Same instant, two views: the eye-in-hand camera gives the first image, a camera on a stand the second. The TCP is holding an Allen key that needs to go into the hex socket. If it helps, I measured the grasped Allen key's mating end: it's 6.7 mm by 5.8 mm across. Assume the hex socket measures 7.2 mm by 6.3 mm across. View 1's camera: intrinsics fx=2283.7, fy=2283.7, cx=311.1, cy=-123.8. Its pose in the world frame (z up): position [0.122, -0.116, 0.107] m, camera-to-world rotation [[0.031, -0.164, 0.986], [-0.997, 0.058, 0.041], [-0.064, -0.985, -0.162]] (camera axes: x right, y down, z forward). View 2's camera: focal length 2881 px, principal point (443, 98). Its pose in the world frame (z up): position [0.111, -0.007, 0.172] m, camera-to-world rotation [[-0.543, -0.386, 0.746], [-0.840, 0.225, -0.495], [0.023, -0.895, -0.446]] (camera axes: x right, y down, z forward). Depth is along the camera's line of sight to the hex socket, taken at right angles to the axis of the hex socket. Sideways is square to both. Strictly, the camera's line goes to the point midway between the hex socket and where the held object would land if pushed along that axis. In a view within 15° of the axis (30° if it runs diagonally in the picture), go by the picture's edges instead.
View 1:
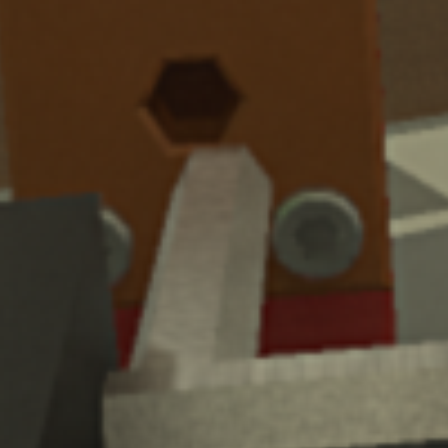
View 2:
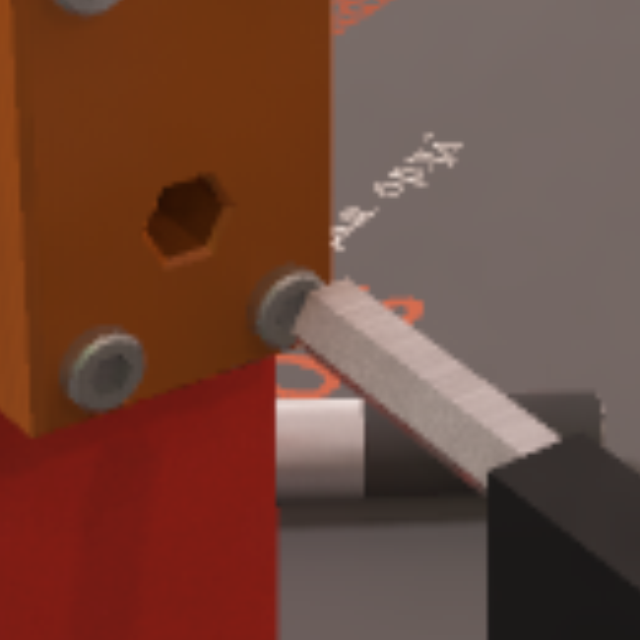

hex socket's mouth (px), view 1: (192, 105)
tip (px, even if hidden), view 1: (223, 187)
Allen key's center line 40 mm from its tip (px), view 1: (185, 404)
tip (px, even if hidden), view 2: (327, 316)
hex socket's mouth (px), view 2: (188, 221)
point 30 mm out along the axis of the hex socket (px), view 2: (411, 393)
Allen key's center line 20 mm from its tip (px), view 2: (480, 435)
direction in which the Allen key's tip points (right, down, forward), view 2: [-0.56, -0.36, 0.74]
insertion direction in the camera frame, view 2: [-0.59, -0.37, 0.72]
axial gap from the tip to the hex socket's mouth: 16 mm
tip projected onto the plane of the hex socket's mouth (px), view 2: (215, 230)
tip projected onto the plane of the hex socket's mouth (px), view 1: (226, 124)
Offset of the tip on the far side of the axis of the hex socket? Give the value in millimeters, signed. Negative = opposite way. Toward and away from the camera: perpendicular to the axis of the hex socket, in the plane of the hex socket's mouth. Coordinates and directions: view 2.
3
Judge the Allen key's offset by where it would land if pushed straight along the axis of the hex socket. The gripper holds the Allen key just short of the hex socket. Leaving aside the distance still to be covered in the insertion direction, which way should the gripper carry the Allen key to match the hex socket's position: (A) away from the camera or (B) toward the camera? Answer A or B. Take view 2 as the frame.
B
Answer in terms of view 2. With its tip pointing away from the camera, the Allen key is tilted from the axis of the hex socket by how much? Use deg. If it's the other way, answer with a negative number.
2
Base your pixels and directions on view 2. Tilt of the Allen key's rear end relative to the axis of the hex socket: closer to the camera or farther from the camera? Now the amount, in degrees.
closer, 2 degrees
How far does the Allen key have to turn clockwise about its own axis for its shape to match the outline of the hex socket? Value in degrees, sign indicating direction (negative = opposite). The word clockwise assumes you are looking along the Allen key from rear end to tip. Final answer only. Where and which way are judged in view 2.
2
